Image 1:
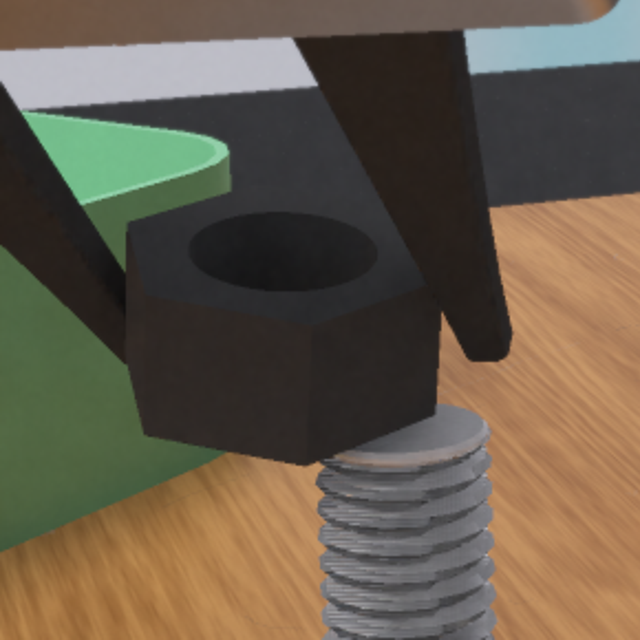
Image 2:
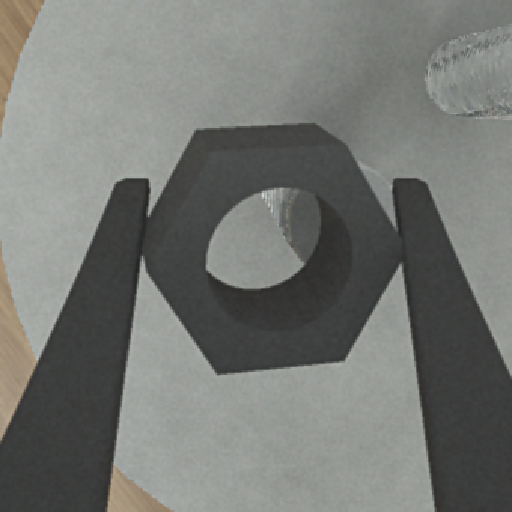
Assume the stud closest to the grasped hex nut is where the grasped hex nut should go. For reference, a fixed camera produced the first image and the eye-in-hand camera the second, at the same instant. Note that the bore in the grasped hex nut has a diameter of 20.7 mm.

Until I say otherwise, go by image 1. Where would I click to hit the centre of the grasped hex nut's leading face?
x=278, y=387
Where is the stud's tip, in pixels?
x=402, y=427
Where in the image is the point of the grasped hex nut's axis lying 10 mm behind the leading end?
x=281, y=307
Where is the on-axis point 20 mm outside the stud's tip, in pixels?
x=396, y=253
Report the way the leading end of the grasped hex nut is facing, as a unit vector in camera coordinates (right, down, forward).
[-0.09, 0.93, 0.37]
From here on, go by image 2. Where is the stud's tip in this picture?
x=345, y=221
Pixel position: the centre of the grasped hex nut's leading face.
x=257, y=226
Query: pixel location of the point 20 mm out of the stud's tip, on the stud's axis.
x=368, y=241
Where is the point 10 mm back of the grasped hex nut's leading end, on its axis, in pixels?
x=270, y=245
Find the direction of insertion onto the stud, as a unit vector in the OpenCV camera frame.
[-0.07, -0.06, 1.00]
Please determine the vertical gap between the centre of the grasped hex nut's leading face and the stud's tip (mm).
3.7
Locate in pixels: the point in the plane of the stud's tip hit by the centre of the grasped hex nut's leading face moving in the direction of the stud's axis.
x=255, y=222
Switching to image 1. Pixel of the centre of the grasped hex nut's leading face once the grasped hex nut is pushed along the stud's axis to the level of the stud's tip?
x=280, y=418
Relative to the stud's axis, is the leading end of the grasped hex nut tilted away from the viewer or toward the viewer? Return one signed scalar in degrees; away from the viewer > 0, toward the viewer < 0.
11
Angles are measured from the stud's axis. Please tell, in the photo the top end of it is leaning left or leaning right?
right
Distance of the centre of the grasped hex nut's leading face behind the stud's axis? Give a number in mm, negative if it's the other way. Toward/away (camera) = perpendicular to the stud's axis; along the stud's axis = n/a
5.4
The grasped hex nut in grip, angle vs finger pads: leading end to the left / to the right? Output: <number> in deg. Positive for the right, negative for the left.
-12
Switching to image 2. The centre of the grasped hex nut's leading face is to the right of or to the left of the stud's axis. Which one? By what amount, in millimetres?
14.6 mm left
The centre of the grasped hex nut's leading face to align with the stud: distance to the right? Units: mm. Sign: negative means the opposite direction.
14.6
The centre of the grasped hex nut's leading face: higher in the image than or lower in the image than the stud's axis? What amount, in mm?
0.1 mm lower
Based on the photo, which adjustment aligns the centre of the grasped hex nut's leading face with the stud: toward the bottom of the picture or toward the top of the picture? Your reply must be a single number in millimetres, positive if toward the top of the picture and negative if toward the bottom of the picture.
0.1
